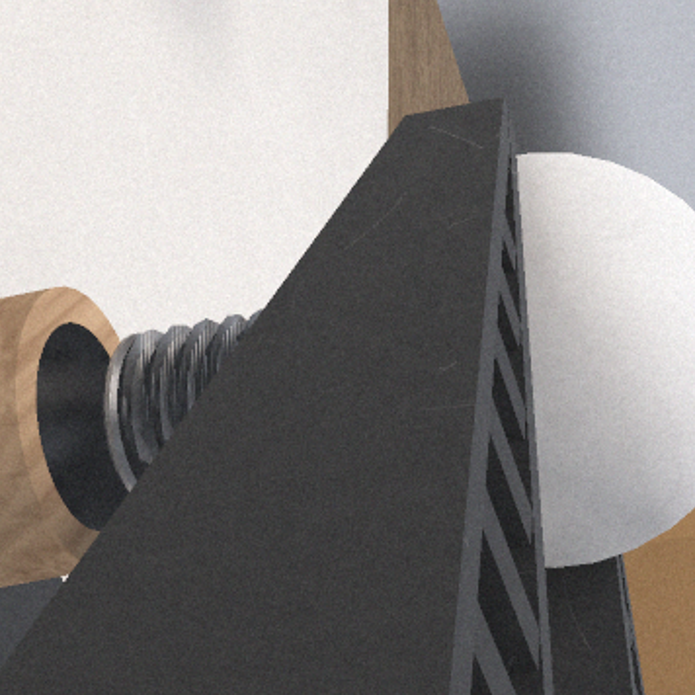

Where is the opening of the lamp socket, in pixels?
(88,425)

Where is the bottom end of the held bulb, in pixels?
(144,421)

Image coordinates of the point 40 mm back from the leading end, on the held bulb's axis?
(570,355)

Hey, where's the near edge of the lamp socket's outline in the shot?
(39,434)

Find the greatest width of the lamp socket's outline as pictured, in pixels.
210 px

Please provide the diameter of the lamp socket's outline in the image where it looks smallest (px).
92 px

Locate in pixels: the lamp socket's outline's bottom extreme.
(107,529)

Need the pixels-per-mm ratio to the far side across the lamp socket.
5.0

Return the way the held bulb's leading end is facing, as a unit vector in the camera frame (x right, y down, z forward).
[-0.97, 0.16, 0.15]

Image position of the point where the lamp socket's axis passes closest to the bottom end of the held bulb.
(120,419)

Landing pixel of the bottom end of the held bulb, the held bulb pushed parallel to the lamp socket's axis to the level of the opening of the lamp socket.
(114,427)

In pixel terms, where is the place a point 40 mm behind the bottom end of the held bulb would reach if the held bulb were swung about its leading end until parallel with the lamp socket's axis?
(571,340)

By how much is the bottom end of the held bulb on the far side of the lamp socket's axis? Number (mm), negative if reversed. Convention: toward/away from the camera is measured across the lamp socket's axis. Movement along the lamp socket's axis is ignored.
5.3

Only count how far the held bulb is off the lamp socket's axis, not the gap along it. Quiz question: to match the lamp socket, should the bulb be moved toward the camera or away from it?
Toward it

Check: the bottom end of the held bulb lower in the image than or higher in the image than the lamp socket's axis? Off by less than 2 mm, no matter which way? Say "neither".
neither

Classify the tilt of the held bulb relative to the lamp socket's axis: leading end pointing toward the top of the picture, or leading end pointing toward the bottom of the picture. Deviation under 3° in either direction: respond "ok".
ok

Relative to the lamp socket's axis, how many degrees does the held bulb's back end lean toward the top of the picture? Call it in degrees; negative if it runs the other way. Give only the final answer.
-1.8

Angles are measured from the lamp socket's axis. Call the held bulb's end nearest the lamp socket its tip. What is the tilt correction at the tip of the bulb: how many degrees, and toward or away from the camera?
3.6° toward the camera

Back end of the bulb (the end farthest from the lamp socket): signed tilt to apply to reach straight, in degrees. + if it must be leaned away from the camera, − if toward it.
3.6°
